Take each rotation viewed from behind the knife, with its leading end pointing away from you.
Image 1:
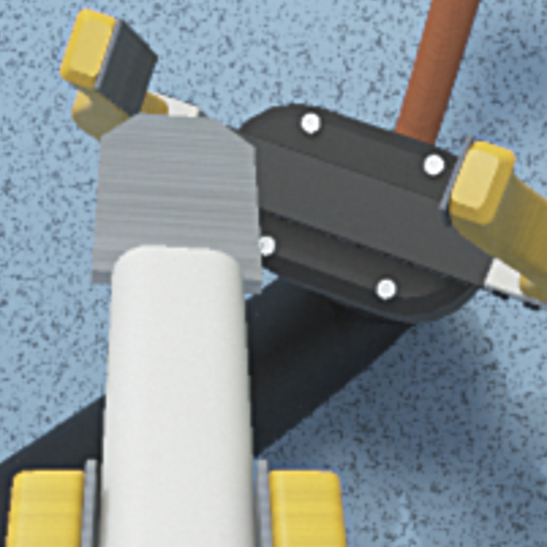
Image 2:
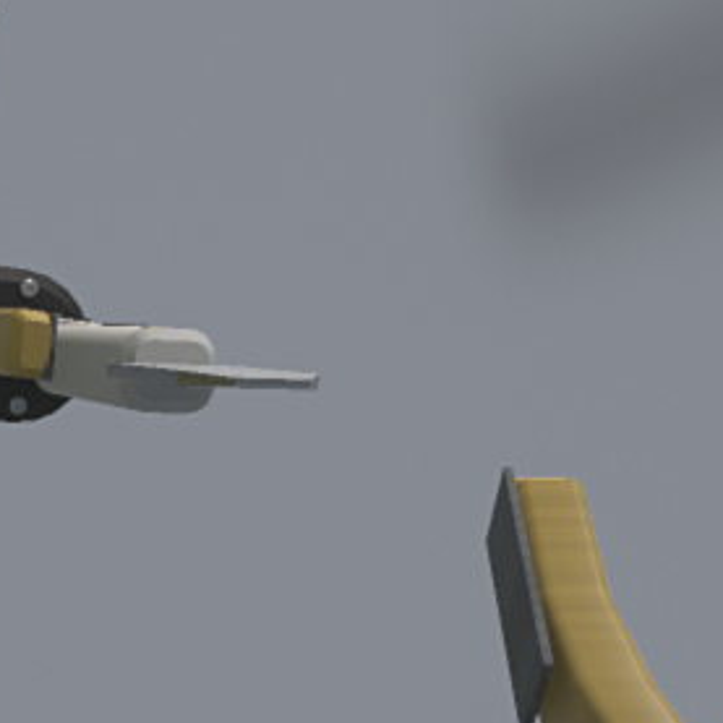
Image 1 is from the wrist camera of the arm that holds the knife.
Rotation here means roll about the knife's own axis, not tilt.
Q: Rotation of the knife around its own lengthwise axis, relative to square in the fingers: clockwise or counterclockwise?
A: clockwise
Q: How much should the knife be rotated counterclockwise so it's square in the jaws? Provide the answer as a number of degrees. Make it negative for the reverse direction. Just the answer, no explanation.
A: 4.4
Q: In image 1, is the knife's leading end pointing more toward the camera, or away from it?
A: away
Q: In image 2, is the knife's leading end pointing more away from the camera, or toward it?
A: toward
